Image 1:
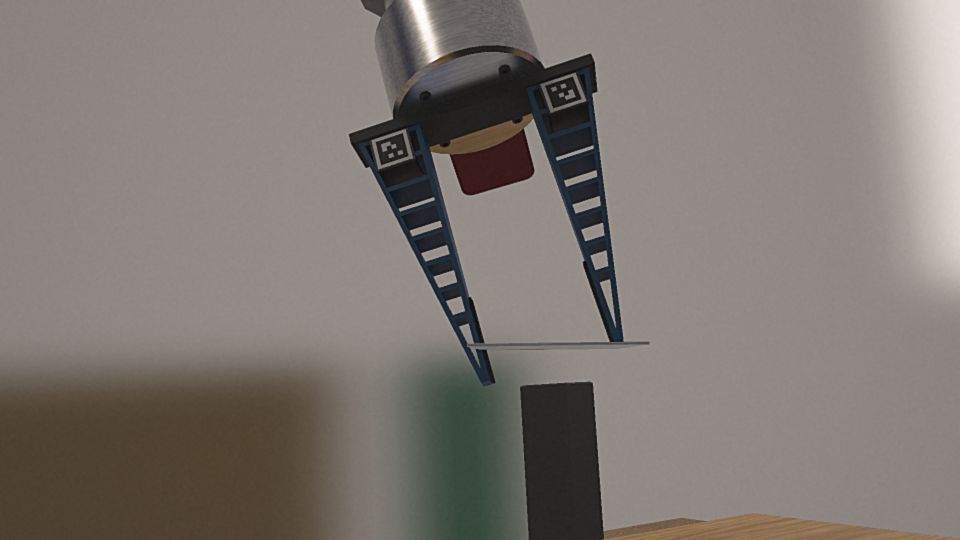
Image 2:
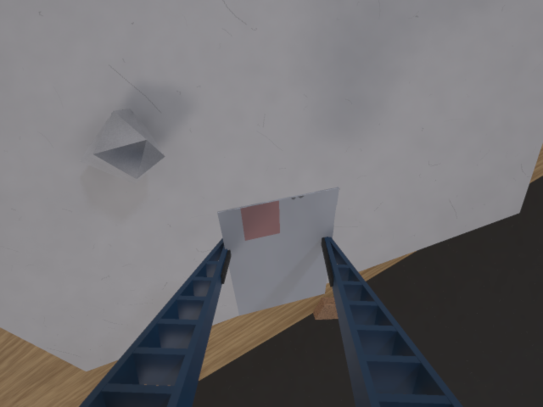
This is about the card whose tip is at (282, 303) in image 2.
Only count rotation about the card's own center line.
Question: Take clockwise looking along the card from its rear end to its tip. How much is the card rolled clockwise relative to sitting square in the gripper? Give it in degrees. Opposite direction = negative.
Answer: -16.5

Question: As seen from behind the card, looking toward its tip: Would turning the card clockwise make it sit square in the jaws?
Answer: yes

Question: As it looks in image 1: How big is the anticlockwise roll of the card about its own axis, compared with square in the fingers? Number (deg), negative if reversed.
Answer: -16.5

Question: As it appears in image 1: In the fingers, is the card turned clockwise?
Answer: yes
